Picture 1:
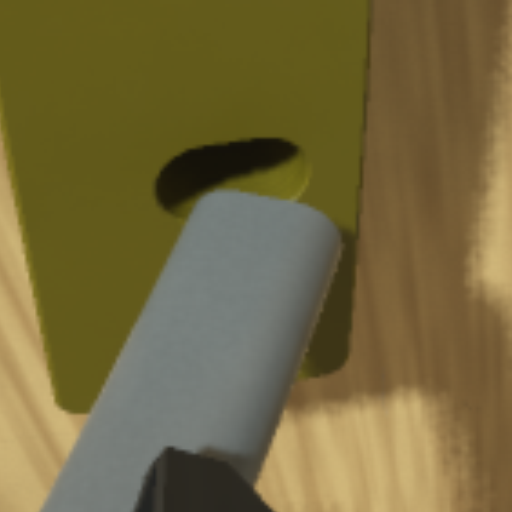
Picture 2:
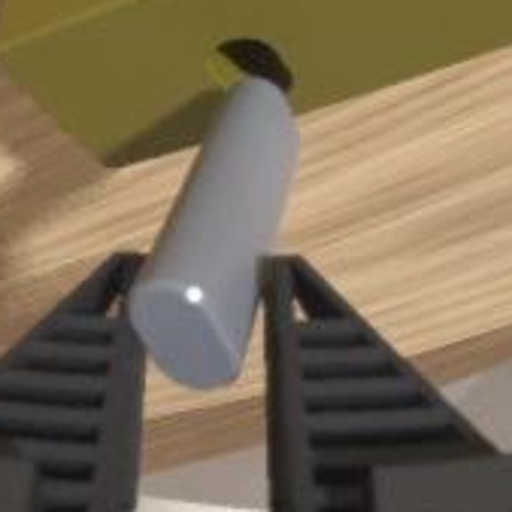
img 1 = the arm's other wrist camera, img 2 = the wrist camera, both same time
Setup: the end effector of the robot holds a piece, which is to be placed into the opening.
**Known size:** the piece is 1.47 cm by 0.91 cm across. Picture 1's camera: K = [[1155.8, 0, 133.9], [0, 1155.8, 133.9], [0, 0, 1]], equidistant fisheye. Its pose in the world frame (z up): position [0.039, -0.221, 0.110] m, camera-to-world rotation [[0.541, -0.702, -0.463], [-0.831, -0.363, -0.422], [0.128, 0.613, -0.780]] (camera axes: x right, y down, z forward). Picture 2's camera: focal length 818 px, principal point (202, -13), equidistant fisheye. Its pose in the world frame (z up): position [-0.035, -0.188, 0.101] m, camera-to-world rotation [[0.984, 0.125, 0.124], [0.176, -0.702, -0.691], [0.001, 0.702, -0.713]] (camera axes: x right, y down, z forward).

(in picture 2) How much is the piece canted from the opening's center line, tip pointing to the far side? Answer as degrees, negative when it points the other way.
27

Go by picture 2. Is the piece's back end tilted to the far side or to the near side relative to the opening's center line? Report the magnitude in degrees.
near side, 27°

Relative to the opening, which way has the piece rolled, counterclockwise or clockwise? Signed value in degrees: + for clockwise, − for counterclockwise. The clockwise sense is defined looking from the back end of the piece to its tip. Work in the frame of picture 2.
-1

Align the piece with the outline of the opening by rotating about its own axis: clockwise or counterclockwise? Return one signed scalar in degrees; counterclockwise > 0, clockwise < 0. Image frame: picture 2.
-1

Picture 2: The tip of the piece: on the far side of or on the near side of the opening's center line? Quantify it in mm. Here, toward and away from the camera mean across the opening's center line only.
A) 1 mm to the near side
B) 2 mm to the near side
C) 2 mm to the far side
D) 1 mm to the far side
C

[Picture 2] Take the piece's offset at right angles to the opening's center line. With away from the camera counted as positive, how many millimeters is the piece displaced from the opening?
2 mm

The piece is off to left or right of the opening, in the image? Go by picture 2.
Right

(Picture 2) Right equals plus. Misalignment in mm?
1 mm

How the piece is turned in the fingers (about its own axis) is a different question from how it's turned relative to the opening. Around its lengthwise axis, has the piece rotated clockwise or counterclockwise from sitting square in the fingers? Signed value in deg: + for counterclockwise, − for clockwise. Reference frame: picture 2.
26

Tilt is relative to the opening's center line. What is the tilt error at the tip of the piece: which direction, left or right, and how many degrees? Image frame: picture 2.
Right, 11°

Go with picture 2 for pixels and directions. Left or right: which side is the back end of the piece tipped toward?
Left
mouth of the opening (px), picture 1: (233, 182)
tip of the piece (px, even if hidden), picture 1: (268, 227)
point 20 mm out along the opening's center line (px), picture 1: (277, 330)
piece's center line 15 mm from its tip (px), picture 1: (218, 344)
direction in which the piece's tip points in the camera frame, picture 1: [0.36, -0.61, 0.70]
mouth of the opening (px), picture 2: (251, 73)
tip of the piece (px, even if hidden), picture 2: (263, 121)
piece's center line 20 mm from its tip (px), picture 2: (236, 197)
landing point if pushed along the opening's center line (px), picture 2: (260, 79)
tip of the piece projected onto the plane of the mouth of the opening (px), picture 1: (251, 174)
